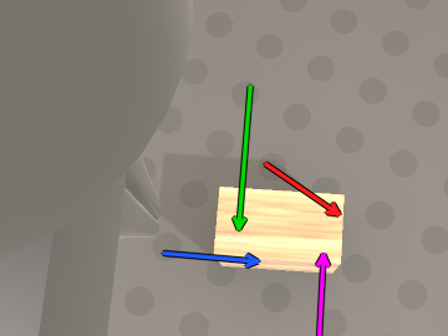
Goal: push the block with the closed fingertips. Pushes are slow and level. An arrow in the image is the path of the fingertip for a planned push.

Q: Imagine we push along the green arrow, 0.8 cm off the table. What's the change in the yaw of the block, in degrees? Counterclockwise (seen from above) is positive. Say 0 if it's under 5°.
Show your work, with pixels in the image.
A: The push goes from (250, 86) to (238, 228).
In the image, it goes mostly down.
The center of mass is at (279, 232).
The push's line passes left of the center of mass.
Pushing down, left of the center of mass, turns it counterclockwise.
Answer: 38
